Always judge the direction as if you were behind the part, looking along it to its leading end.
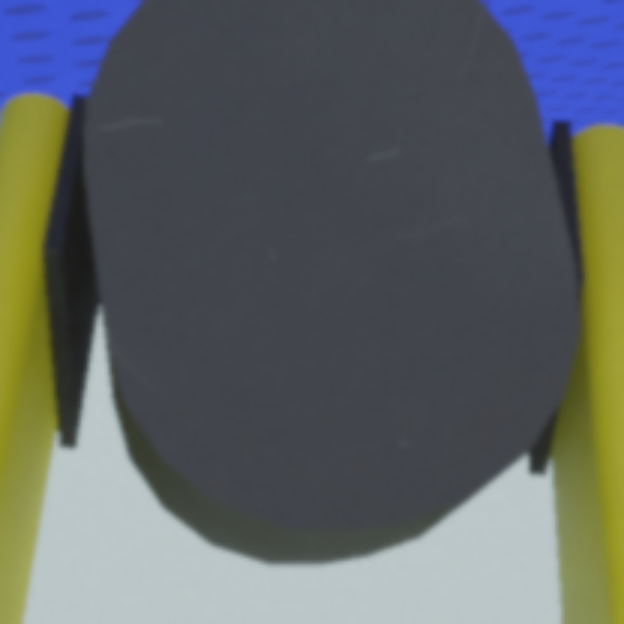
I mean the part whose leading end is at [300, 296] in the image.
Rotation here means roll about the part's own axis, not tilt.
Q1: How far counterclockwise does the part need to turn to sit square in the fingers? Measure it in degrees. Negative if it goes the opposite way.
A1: -13

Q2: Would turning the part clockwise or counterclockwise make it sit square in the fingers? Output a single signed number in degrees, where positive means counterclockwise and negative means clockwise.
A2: -13

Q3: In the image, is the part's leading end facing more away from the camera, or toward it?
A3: Away
